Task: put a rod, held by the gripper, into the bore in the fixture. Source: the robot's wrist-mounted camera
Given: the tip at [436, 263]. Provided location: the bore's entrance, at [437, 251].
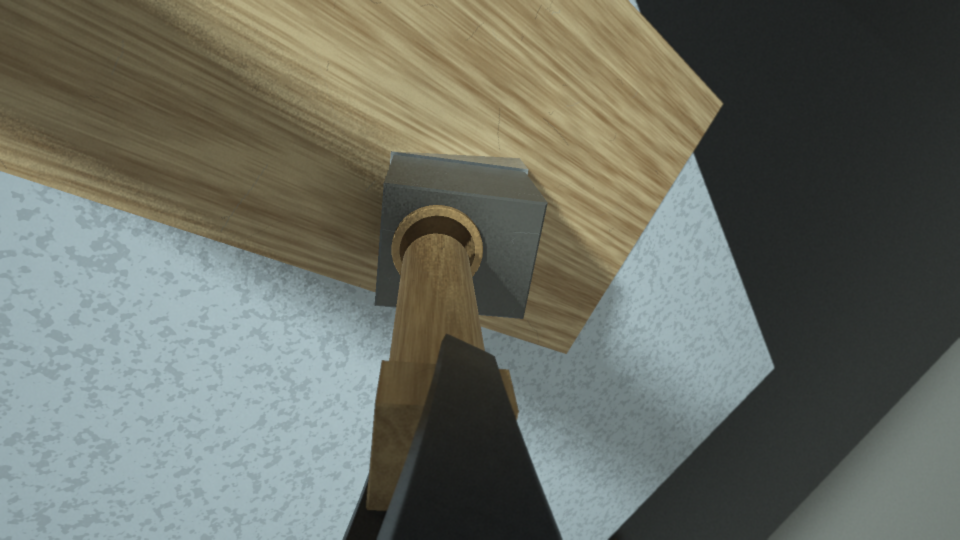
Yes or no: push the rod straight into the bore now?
Yes. It's lined up and straight, so push it straight in.

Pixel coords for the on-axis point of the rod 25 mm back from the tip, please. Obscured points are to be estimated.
[436, 289]

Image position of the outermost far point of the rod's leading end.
[436, 288]

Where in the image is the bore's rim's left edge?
[399, 252]

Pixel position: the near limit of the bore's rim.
[436, 215]

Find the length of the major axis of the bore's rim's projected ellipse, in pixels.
76

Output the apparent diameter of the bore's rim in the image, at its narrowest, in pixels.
69

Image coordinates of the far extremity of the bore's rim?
[438, 285]

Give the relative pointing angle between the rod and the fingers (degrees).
4.9

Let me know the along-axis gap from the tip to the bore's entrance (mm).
10.2

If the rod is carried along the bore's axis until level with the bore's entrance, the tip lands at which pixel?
[435, 253]
